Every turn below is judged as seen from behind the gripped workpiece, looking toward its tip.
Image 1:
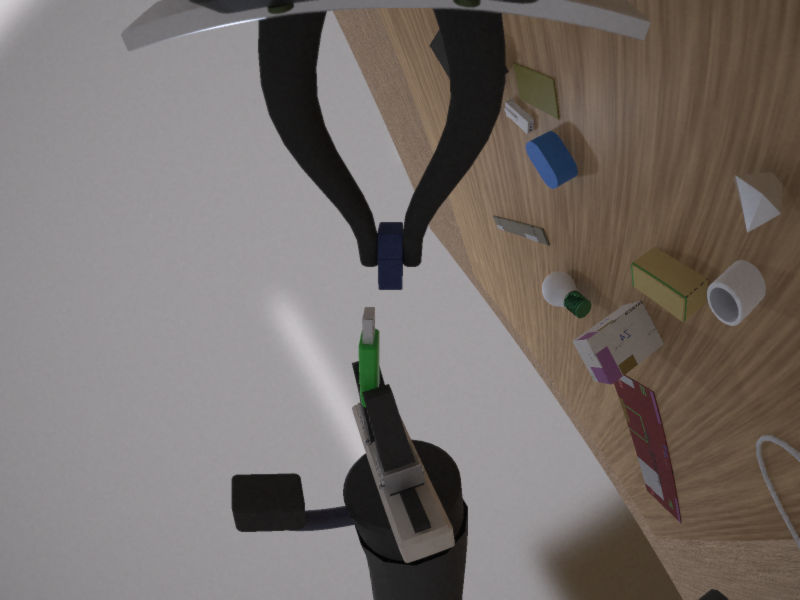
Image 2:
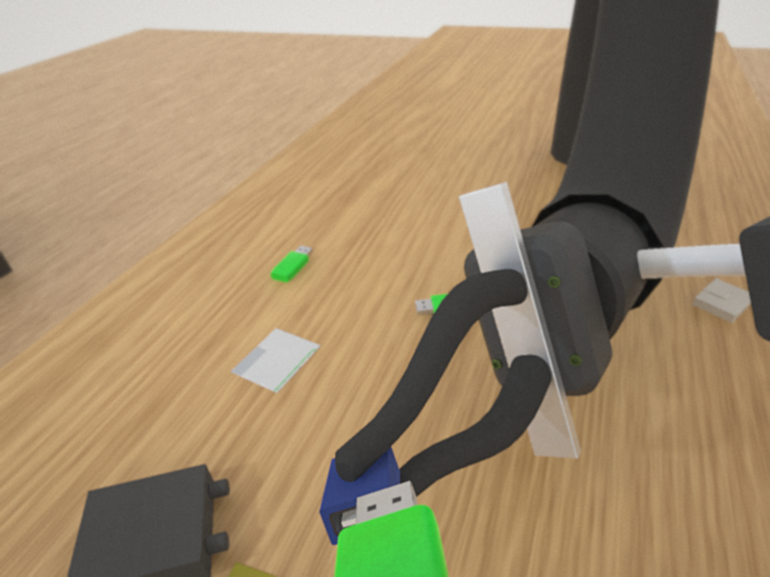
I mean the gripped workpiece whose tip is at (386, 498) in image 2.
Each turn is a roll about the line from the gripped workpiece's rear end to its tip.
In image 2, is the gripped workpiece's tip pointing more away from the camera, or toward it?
Away
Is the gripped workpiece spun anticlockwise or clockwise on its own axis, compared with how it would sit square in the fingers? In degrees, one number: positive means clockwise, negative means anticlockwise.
-18
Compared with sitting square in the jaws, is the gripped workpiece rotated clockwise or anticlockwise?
Anticlockwise
